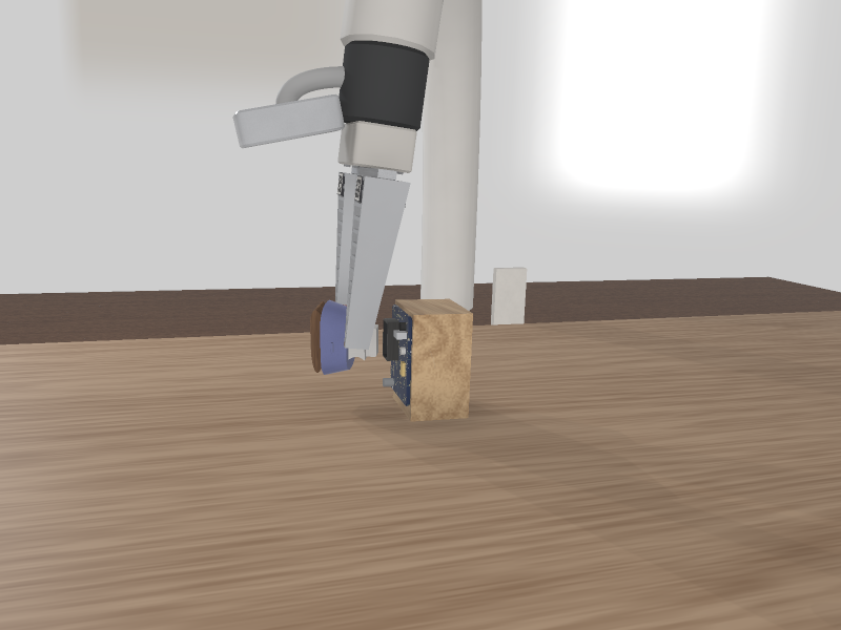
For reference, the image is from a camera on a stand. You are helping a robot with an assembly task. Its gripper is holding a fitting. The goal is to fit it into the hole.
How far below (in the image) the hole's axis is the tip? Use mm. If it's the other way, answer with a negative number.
0.6

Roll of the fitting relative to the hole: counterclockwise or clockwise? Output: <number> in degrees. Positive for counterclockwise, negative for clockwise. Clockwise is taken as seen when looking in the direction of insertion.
-8

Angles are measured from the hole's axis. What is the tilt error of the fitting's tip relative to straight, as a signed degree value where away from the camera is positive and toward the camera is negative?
-22°

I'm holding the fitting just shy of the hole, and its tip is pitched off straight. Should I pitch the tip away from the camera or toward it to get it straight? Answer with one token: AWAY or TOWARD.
AWAY

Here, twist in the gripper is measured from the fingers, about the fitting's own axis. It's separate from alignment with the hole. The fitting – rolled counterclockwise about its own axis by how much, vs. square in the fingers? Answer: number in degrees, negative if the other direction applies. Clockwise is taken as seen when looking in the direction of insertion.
-8

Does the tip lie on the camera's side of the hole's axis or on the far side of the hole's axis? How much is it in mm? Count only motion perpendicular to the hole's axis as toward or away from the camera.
Hard to tell from this view: somewhere between 4.0 mm to the camera's side and 11.0 mm to the far side. A closer look or another angle would help.

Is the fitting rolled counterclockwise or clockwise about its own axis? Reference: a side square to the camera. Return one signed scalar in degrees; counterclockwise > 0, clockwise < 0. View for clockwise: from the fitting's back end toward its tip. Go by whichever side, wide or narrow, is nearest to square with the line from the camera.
-22

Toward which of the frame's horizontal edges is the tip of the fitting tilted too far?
Toward the bottom edge

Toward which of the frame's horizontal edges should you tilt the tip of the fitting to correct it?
Toward the top edge

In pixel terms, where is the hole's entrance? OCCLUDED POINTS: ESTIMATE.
(384, 339)

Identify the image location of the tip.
(377, 340)

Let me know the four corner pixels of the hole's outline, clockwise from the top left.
(383, 321), (387, 324), (386, 358), (382, 354)

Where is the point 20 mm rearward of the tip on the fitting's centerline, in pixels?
(350, 338)

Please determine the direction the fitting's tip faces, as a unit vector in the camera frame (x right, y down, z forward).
[0.99, 0.06, -0.13]

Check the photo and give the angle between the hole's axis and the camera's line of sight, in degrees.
78

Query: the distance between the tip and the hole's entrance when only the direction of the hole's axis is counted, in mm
4.3

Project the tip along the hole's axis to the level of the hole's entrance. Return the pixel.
(383, 340)
